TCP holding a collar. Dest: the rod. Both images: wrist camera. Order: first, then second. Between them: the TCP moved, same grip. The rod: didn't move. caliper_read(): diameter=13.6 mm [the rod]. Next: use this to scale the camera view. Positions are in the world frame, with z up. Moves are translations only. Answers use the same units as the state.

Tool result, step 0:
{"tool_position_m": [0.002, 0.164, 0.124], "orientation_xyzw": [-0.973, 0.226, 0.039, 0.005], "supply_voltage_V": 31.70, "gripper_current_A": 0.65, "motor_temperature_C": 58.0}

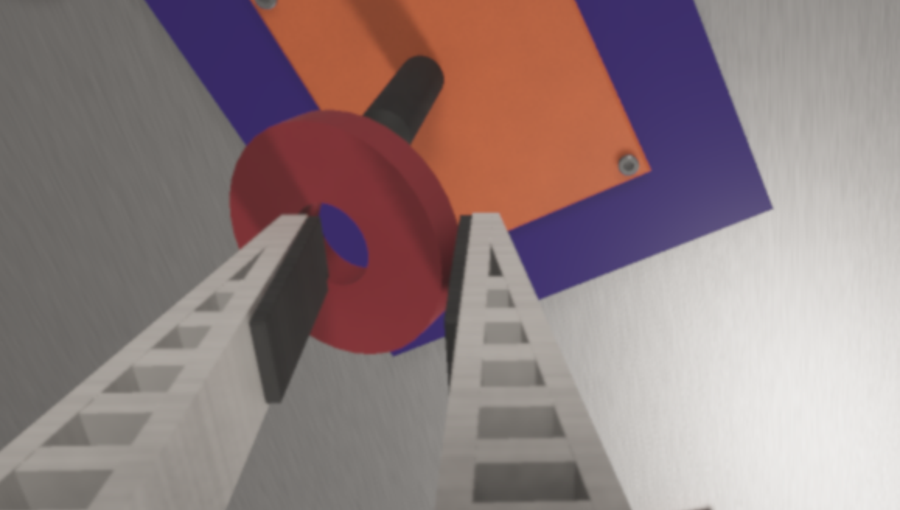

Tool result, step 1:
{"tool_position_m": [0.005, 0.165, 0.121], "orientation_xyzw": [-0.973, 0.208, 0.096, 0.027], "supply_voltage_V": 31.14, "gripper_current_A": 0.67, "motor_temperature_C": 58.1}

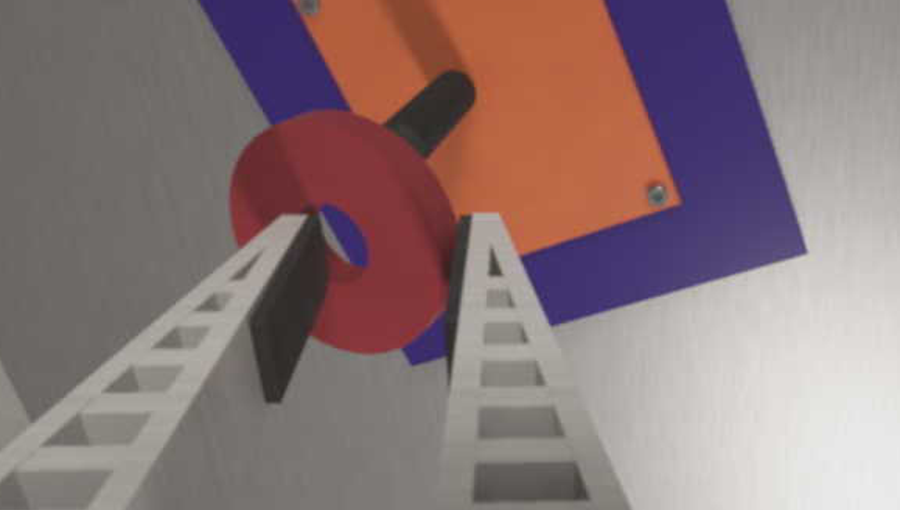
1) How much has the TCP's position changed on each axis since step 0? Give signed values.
[0.003, 0.001, -0.003]

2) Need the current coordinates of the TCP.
[0.005, 0.165, 0.121]

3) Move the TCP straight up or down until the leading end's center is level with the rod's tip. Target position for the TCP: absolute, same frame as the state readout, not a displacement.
[0.005, 0.165, 0.072]
